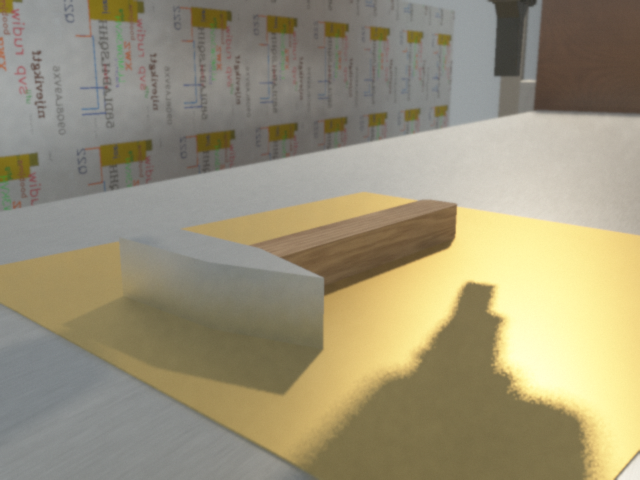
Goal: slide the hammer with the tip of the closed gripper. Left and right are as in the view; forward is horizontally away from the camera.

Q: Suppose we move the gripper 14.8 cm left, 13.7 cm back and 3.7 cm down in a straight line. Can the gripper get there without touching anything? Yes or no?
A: Yes
